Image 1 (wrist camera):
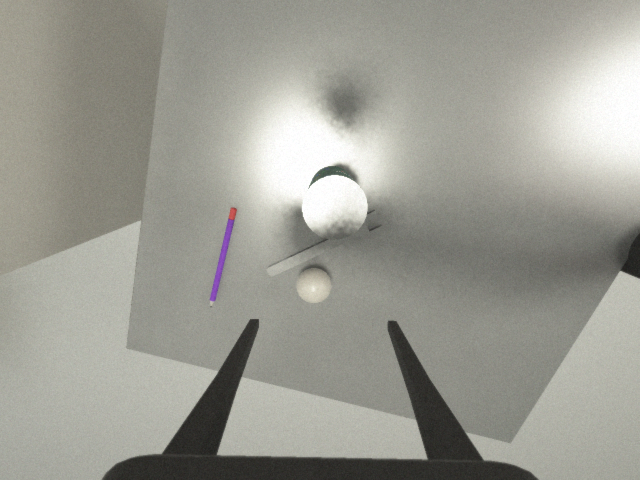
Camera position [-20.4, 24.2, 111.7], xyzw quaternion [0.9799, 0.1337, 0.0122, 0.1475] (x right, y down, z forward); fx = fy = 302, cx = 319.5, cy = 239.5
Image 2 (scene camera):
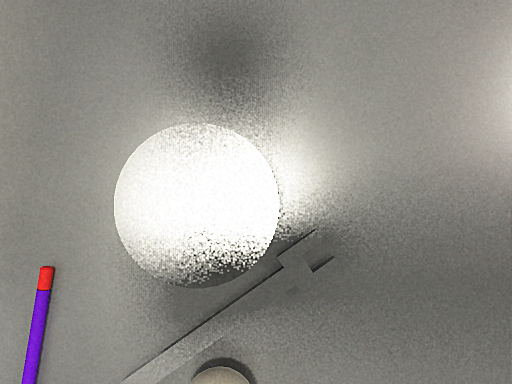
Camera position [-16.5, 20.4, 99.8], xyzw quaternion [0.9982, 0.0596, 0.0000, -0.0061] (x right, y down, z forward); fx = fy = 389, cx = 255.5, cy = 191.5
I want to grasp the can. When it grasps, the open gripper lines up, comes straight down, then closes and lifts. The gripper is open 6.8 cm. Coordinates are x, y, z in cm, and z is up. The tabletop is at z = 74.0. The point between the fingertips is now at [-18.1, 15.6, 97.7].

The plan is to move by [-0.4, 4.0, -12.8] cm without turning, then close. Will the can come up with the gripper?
Yes.
